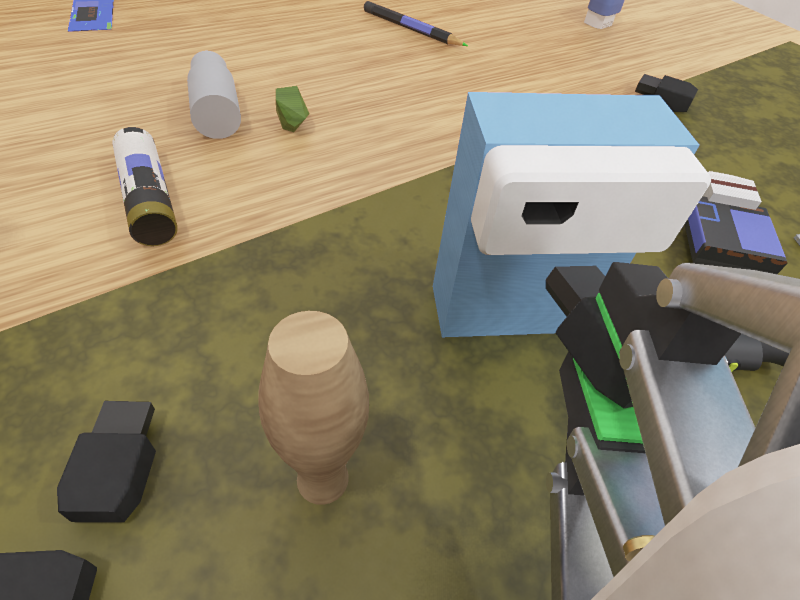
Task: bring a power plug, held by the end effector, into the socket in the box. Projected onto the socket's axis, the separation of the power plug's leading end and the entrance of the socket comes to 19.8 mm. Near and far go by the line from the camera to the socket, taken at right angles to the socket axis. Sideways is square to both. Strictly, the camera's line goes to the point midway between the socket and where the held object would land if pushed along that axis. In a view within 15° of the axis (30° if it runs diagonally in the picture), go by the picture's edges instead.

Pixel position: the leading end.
[567, 276]

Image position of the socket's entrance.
[548, 213]

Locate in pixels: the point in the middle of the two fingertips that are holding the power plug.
[604, 323]

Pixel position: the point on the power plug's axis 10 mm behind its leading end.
[591, 306]

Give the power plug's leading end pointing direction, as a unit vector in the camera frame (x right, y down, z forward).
[-0.37, -0.73, 0.57]

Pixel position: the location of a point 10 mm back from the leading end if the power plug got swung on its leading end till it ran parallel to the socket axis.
[580, 307]

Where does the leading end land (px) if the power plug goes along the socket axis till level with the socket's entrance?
[545, 222]

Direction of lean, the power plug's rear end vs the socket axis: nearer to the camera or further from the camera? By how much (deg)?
9° further

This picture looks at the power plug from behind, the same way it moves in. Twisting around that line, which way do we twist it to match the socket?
Counterclockwise.

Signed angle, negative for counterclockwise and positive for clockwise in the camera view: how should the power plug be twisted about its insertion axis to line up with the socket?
-17°

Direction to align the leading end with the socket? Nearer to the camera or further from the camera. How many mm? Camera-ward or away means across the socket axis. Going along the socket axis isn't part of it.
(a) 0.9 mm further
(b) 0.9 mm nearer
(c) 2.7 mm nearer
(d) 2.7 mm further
c

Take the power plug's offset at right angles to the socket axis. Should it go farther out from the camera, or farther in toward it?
Farther in toward the camera, 2.7 mm.

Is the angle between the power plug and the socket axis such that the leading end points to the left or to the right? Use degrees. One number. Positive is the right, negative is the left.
-14

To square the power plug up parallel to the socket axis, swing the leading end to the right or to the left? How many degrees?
14° right
